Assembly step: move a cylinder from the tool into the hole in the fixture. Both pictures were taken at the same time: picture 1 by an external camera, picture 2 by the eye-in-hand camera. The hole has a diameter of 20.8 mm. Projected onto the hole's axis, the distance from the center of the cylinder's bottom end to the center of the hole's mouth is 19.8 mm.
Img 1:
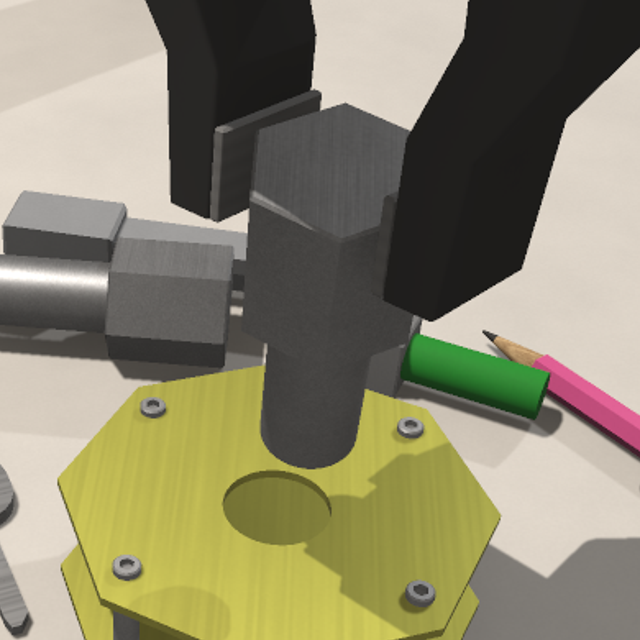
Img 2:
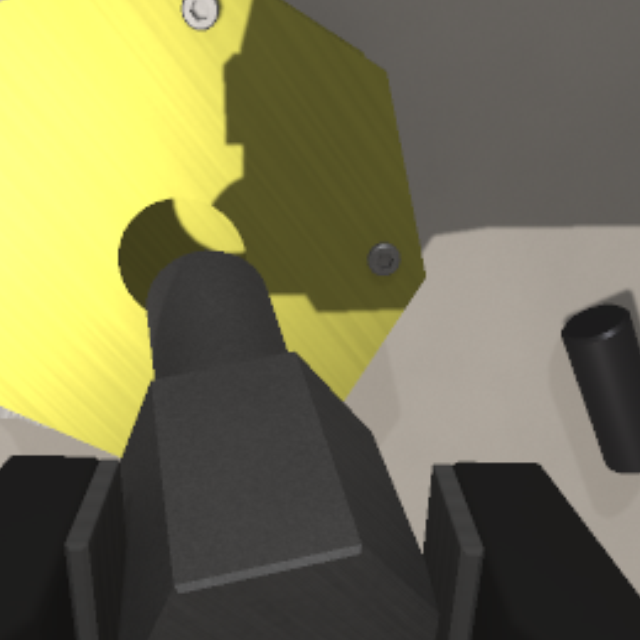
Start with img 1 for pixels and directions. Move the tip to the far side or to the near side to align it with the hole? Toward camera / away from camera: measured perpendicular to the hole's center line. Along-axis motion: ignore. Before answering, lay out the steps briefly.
Img 1: tip at [307, 436], hole at [276, 506]
Img 2: tip at [206, 299], hole at [182, 262]
Let g be the gap along the axis, d the offset away from img 1's camera, and s the offset to the right in img 1
s ≈ 4.2 mm
In img 1 it looks 13.1 mm out along the axis: 0.73 g + 0.69 d - 0.01 s = 13.1
In img 2 it looks 4.5 mm out along the axis: 0.31 g - 0.65 d - 0.69 s = 4.5
Solving: g = 19.8 mm, d = -1.9 mm
So: Far side

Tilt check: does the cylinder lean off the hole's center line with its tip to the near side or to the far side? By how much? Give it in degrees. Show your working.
Tip at [307, 436]
50 mm back along its center line: [334, 237]
If it were straight, that would be at [336, 195]
The difference has a component of 35.4 px to the near side
At about 3.41 px/mm, that's 35.4 / 3.41 = 10.4 mm
Its back end leans asin(10.4 / 50) = 12° that way, so its tip points to the far side
So: 12° to the far side

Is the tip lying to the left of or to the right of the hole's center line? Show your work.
Tip at [307, 436], hole at [276, 506]
Gap along the axis ≈ 19.8 mm
Pushed straight in, it lands at [298, 515]
Its miss has a component of 22.0 px right
Scale that way ≈ 5.28 px/mm
Offset = 22.0 / 5.28 = 4.2 mm
So: Right
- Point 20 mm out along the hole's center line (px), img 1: [285, 427]
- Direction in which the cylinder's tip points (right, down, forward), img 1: [0.02, 0.61, 0.79]
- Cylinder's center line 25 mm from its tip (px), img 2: [229, 403]
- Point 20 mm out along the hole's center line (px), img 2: [176, 307]
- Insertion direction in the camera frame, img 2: [-0.07, -0.52, 0.85]
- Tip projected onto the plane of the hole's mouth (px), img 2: [209, 256]

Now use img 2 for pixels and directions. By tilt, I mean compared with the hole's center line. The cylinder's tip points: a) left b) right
a
